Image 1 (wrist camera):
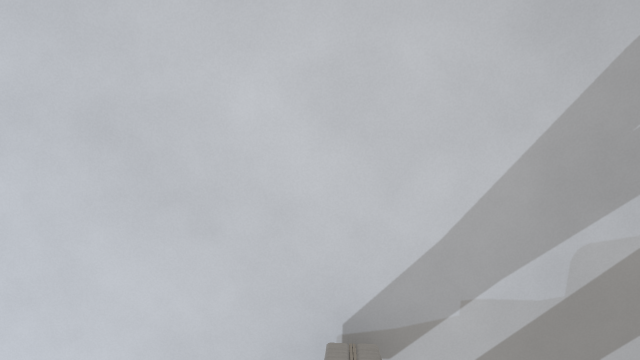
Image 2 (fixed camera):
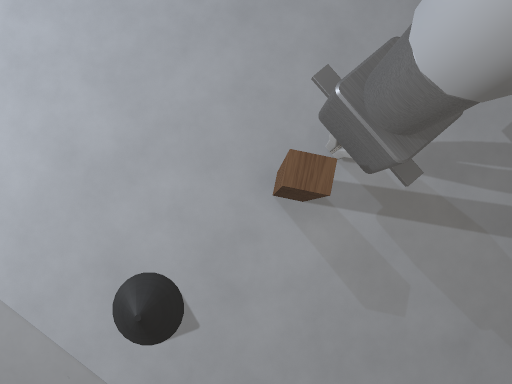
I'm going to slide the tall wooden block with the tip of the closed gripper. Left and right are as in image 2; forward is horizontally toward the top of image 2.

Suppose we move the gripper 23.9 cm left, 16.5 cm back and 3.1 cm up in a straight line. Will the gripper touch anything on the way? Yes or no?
Yes
